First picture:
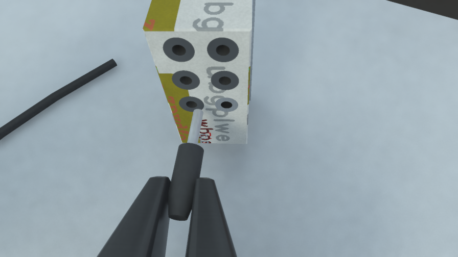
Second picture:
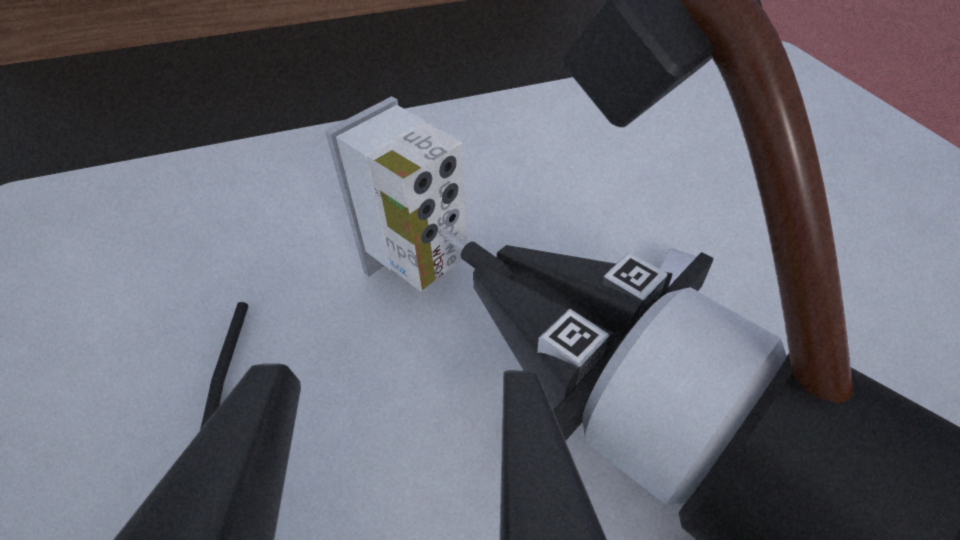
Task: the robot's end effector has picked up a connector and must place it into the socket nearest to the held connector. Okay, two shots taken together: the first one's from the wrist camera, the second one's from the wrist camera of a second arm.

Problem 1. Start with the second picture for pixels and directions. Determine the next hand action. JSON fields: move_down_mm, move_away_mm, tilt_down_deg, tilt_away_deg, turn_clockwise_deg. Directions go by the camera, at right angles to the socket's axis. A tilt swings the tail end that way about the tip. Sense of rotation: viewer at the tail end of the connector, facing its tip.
{"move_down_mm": 4.1, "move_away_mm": -0.6, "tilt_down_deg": -2, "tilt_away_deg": 2, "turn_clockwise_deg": 0}
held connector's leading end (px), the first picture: [198, 110]
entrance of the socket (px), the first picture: [191, 104]
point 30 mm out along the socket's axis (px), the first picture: [182, 169]
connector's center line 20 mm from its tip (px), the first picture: [190, 154]
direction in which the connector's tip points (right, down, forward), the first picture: [0.10, -0.83, 0.55]
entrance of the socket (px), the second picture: [429, 233]
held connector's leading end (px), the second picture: [442, 231]
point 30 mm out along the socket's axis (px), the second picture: [476, 265]
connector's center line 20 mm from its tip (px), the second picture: [471, 252]
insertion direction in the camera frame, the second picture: [-0.72, -0.50, 0.47]
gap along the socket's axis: 4.6 mm
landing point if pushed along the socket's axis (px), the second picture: [435, 226]
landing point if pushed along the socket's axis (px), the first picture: [199, 101]
